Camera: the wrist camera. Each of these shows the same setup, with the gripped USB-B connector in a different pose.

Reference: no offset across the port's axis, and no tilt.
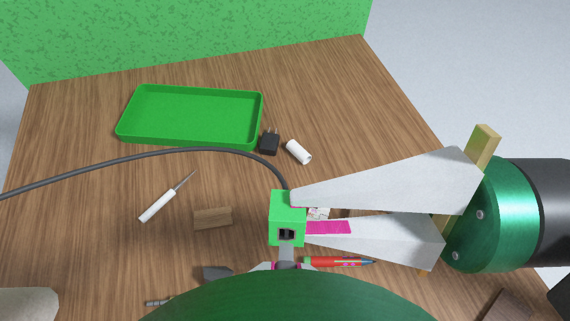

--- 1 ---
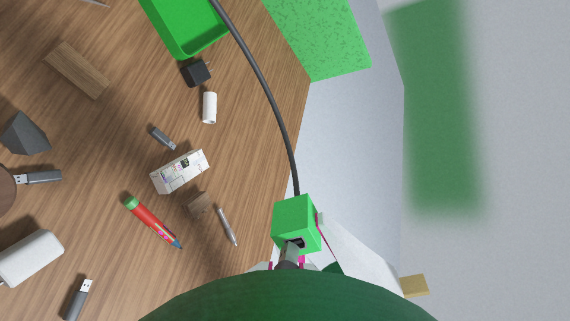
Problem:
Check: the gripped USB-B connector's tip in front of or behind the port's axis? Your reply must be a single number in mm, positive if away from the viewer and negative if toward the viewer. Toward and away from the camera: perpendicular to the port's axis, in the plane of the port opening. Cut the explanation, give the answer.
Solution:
1.8

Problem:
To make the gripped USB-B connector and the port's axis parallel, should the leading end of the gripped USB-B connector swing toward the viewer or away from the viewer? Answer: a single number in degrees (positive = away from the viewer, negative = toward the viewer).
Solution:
0.8
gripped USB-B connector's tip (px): [291, 247]
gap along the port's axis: 0.7 mm

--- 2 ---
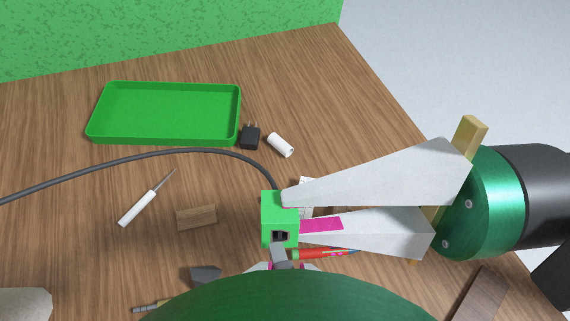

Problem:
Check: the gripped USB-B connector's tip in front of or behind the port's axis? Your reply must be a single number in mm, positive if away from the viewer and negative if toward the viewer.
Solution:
0.2

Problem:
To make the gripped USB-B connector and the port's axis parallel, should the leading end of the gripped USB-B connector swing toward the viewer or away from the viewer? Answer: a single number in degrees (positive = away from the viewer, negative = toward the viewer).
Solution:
4.9
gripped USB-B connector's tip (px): [275, 246]
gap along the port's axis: 5.7 mm

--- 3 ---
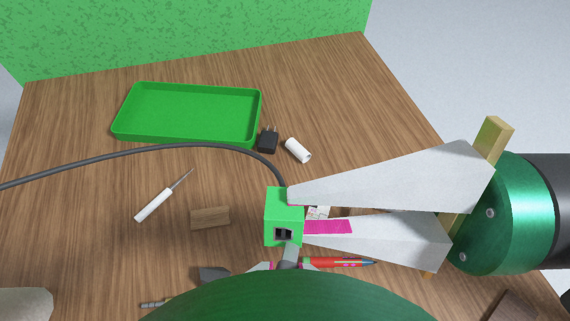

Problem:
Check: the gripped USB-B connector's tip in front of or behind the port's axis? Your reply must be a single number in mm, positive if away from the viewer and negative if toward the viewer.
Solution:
8.1

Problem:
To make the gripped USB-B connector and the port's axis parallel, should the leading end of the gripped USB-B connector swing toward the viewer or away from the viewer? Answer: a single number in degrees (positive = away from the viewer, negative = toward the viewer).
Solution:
-0.4
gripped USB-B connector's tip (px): [291, 247]
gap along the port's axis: 1.6 mm

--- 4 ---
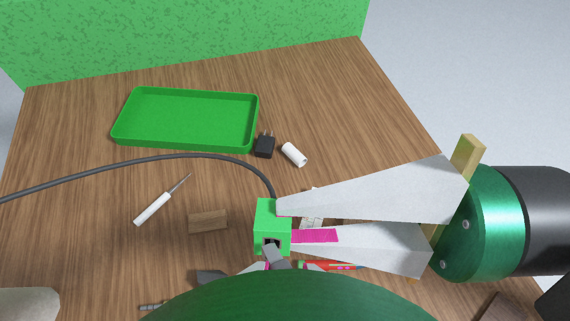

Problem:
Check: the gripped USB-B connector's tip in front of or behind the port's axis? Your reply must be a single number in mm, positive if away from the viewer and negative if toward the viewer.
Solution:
-4.1

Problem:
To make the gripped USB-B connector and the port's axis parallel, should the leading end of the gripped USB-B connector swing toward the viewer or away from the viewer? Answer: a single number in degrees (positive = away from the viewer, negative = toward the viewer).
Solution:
0.4
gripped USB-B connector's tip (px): [267, 248]
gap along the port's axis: 6.1 mm

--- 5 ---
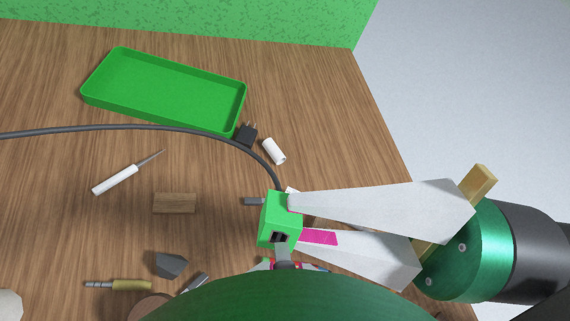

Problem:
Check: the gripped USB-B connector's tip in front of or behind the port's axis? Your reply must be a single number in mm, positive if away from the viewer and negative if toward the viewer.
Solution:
1.5

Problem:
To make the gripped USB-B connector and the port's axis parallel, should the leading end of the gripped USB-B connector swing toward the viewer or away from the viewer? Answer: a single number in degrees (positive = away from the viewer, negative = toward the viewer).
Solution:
1.8
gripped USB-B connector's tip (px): [281, 246]
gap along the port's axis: 4.0 mm

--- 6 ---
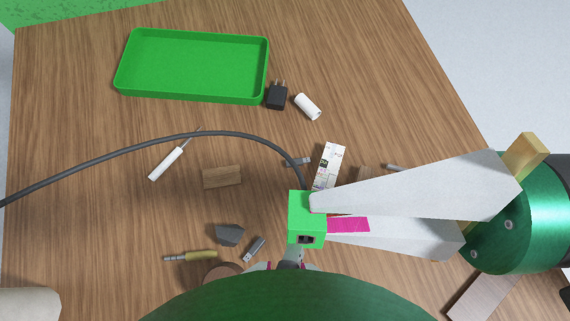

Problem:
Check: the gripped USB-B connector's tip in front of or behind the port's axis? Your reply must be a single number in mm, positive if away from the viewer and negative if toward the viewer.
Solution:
-0.5

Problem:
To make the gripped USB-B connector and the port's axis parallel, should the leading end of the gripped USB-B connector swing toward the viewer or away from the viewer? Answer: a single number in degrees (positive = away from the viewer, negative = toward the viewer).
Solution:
-15.0
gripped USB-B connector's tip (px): [296, 248]
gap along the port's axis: 5.3 mm

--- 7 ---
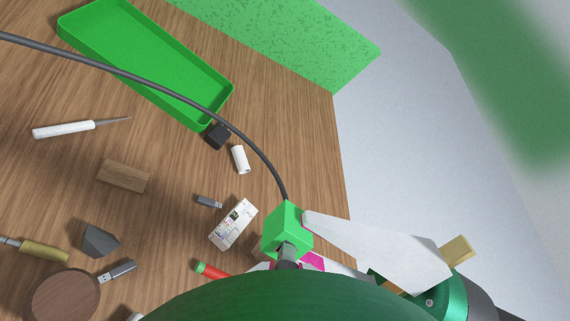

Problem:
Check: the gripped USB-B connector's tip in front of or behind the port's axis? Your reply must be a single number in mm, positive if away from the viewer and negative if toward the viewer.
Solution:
-1.8

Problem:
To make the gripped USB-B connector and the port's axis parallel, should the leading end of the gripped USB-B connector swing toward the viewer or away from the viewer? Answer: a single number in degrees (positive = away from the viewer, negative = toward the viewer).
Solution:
-1.4
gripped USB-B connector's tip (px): [287, 249]
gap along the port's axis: 1.3 mm
